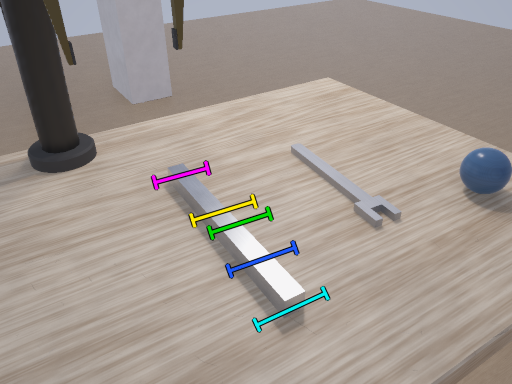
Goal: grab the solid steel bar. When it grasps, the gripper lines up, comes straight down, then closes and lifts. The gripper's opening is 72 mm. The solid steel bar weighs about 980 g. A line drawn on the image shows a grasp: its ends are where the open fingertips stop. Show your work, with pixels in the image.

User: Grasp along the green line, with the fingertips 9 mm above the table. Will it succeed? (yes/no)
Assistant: Open fingertips: [210, 232] and [269, 213]
Way in: clear.
The fingers overlap it by 13 mm from their tips.
Width at the pads: 22 mm
Once gripped, the pads press on it head-on.
Weight: about 980 g
Center of mass: [223, 225], 3 mm horizontally from the middle of where it's gripped
The pads can hold that.
Answer: yes
